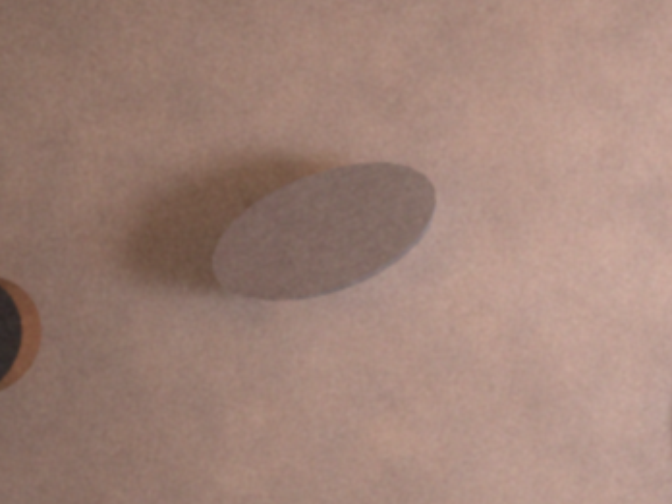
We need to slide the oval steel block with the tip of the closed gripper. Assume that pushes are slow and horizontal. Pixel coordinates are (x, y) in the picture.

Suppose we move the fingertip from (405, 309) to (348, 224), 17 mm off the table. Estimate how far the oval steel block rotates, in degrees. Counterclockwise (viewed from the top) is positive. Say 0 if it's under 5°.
22
